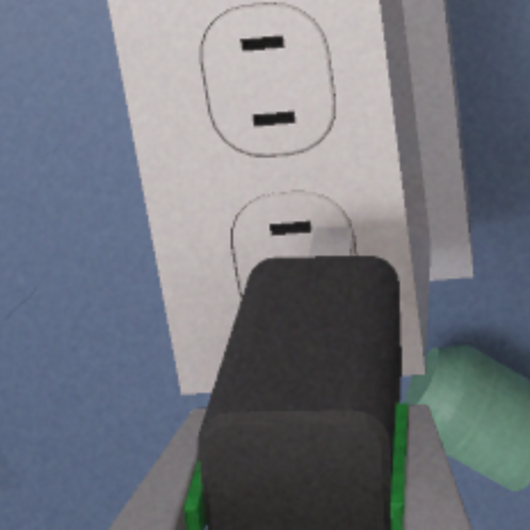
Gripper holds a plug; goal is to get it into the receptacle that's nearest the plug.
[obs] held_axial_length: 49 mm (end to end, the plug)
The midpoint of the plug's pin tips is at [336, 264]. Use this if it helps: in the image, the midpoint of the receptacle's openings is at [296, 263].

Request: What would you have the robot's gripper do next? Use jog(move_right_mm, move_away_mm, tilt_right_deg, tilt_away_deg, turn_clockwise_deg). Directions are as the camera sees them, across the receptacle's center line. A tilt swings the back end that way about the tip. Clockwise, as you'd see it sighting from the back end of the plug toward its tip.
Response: jog(-6.5, 2.0, -2, -3, -5)
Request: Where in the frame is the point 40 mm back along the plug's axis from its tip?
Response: [306, 441]
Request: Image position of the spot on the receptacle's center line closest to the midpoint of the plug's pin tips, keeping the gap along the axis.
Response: [295, 265]
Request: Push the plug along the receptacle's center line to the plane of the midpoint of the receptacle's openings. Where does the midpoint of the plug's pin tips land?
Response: [336, 262]
